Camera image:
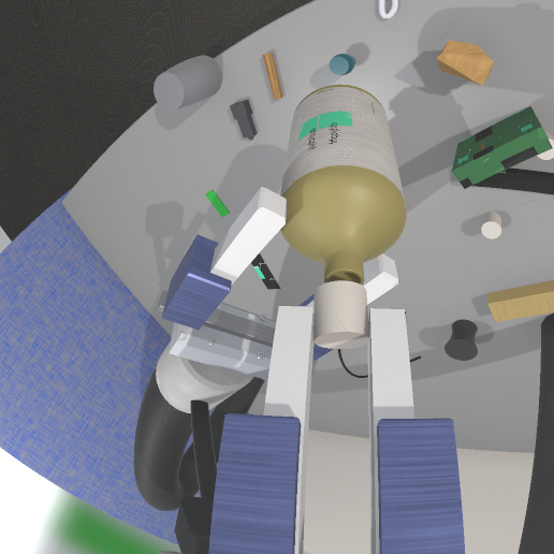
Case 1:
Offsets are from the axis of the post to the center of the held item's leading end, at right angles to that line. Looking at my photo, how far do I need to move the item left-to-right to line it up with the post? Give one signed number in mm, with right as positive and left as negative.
+1.9 mm
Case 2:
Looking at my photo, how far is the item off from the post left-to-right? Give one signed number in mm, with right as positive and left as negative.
-1.9 mm
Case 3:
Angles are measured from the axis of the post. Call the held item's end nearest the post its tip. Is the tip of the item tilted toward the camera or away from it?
toward
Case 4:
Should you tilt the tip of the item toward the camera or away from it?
away
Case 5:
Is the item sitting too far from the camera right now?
Yes
